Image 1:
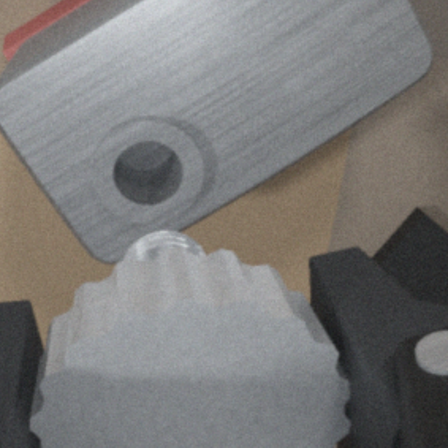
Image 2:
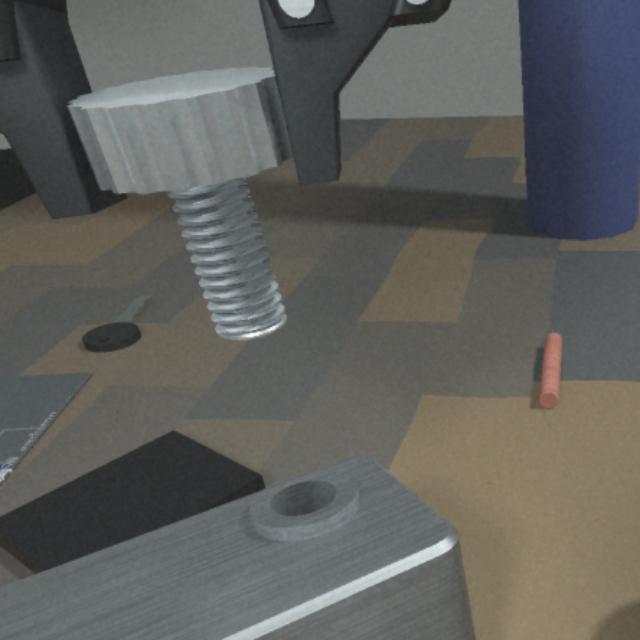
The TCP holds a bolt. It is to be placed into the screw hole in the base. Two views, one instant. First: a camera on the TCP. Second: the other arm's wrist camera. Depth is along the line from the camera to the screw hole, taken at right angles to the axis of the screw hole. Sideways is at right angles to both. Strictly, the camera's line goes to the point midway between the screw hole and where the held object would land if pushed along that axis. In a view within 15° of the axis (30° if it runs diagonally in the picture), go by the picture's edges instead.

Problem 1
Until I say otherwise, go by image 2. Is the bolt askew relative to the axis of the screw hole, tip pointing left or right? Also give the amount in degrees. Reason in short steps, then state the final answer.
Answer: Tip at (252, 326)
30 mm back along its center line: (189, 129)
If it were straight, that would be at (195, 127)
The difference has a component of 5.6 px left
At about 7.25 px/mm, that's 5.6 / 7.25 = 0.8 mm
Its tail end leans asin(0.8 / 30) = 2° that way, so its tip points right
So: 2° right
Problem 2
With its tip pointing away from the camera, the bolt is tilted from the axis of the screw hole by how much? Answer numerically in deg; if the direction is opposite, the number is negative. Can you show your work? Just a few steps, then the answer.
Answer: If it were straight, the bolt would be seen about 73° from end-on
It's seen about 70° from end-on
Its tail end leans 73 - 70 = 3° closer to the camera, so its tip points farther from the camera
So: +3
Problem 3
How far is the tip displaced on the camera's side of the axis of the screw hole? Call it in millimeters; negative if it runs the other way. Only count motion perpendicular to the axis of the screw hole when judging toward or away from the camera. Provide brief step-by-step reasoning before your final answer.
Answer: Image 2: tip at (252, 326), screw hole at (303, 497)
Image 1: tip at (164, 268), screw hole at (148, 173)
Let g be the gap along the axis, d the offset away from image 2's camera, and s the offset to the right in image 2
s ≈ -0.2 mm
In image 2 it looks 29.4 mm out along the axis: 0.88 g + 0.48 d = 29.4
In image 1 it looks 13.2 mm out along the axis: 0.37 g + 0.91 d + 0.18 s = 13.2
Solving: g = 32.7 mm, d = 1.2 mm
So: -1.2
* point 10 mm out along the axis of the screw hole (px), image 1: (151, 195)
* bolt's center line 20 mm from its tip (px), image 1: (178, 345)
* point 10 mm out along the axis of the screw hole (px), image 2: (290, 450)
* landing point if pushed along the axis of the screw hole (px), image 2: (301, 495)
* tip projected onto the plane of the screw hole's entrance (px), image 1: (151, 178)
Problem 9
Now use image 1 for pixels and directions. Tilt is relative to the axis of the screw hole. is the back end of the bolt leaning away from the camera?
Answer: no
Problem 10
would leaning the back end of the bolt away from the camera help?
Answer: yes
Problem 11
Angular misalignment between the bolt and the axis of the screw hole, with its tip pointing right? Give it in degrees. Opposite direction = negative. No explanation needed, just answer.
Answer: -1
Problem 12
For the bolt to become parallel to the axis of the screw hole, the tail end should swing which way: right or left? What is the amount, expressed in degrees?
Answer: 1° left
